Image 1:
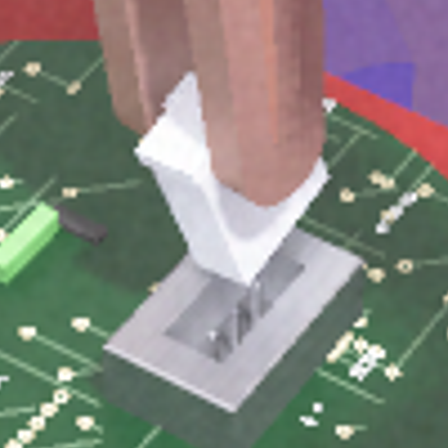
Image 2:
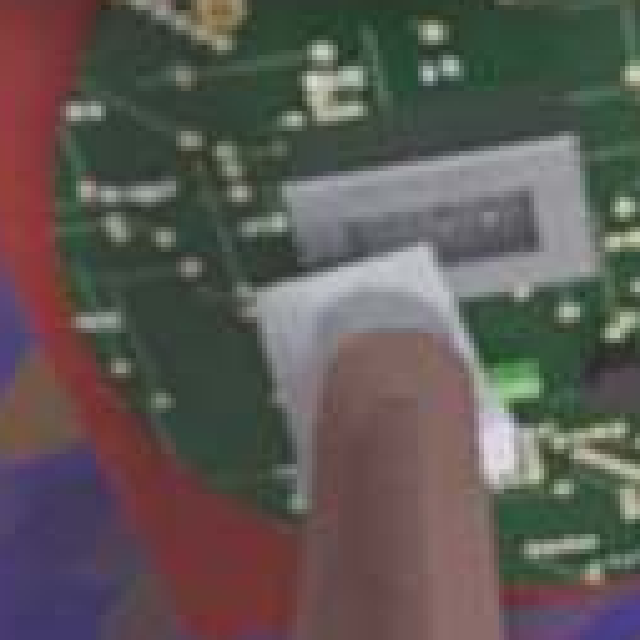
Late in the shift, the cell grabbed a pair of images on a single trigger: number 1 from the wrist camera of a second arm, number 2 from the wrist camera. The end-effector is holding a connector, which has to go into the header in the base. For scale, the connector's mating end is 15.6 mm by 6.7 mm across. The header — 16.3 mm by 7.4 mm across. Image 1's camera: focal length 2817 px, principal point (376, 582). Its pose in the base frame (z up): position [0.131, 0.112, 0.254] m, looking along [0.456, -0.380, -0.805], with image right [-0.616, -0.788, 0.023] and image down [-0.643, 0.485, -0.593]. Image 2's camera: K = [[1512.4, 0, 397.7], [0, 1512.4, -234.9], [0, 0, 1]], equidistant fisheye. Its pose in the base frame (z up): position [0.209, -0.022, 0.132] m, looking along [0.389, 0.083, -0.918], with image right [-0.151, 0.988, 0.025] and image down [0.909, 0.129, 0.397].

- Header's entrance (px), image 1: (235, 300)
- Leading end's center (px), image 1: (264, 222)
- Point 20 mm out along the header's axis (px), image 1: (231, 164)
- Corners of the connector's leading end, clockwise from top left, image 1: (280, 158), (329, 179), (247, 288), (198, 266)
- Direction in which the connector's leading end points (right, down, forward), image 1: [0.22, 0.49, 0.84]
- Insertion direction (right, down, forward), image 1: [-0.02, 0.59, 0.80]
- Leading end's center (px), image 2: (345, 290)
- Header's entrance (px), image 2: (444, 236)
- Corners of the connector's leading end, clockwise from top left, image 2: (251, 291), (427, 241), (435, 288), (266, 337)
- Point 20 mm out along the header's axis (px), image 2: (457, 405)
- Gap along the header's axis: 2 mm
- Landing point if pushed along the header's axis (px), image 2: (345, 273)
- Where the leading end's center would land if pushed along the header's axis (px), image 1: (264, 237)
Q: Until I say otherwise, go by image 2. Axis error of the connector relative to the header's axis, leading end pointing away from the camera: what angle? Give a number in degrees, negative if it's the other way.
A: -6
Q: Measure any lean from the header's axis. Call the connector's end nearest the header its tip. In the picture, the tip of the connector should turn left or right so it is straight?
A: right
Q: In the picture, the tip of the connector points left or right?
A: left
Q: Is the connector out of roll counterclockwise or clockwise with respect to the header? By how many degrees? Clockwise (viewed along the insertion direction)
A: Clockwise, 3 degrees
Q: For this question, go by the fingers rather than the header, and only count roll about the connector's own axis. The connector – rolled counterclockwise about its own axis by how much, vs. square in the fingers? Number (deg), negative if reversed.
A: 8
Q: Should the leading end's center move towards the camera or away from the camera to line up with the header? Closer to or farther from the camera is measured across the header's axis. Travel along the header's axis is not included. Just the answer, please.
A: Towards
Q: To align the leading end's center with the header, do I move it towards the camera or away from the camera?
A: Towards
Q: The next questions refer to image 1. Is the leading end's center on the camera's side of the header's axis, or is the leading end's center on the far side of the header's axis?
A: Far side
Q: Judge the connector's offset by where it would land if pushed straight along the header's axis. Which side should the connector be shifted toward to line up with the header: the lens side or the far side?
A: the lens side
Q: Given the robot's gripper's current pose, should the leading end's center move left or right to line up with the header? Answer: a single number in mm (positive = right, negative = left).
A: -3
